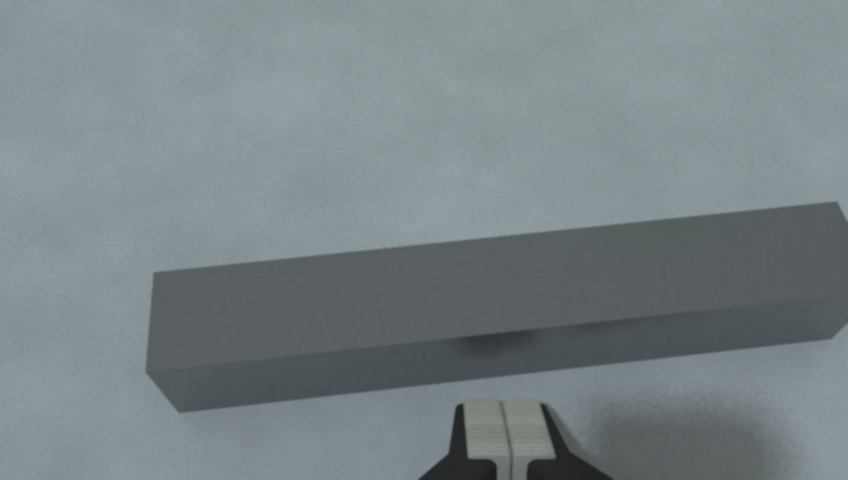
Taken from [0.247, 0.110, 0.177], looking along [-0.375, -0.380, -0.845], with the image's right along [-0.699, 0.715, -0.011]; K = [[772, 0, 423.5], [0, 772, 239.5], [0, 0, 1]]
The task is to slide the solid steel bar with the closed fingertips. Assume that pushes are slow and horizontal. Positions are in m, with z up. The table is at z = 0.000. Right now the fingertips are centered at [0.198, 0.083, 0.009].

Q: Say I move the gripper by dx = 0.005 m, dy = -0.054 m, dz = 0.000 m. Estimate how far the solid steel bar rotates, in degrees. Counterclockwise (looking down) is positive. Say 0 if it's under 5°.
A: -17

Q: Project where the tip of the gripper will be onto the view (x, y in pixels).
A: [320, 305]

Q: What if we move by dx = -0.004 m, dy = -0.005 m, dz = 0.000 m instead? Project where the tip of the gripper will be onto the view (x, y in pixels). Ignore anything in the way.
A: [494, 415]

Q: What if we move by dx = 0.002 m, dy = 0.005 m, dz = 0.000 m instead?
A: [511, 464]
